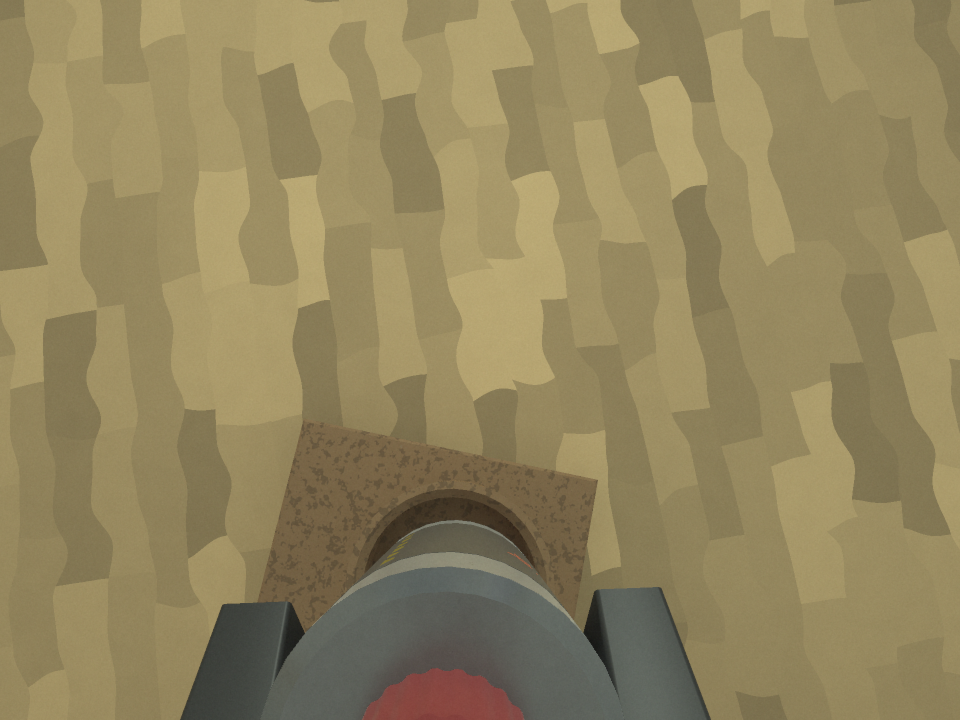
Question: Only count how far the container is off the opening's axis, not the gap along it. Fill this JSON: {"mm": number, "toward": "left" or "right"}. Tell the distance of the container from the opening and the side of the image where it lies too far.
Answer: {"mm": 1.1, "toward": "right"}

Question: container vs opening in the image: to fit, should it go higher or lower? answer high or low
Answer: high

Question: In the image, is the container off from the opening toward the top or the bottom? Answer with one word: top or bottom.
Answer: bottom

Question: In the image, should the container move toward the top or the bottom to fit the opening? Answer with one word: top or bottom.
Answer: top
